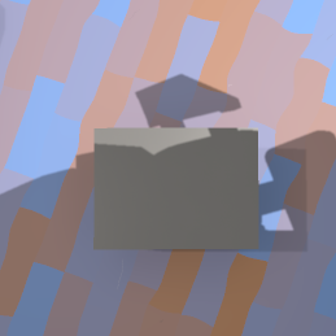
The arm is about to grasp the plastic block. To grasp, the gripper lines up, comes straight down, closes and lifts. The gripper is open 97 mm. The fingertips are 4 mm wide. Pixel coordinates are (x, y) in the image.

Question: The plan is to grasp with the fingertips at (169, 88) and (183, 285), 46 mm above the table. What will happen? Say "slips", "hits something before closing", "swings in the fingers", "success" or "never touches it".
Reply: never touches it
